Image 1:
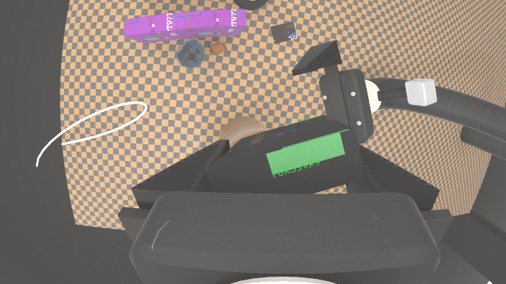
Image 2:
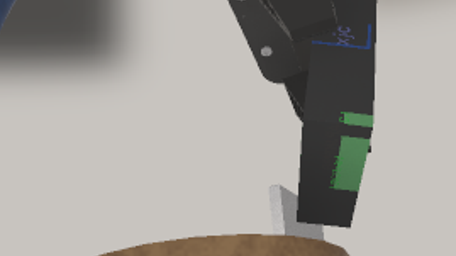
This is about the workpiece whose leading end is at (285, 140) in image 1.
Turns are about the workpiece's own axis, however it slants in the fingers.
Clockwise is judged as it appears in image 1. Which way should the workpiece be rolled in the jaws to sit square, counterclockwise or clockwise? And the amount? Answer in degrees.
Clockwise, 17 deg
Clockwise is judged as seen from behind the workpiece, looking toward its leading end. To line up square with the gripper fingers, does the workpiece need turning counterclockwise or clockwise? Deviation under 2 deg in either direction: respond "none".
Clockwise
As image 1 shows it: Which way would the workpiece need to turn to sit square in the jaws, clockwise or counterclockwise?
Clockwise
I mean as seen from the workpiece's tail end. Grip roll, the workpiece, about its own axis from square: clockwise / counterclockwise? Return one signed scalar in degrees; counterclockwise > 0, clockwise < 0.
17
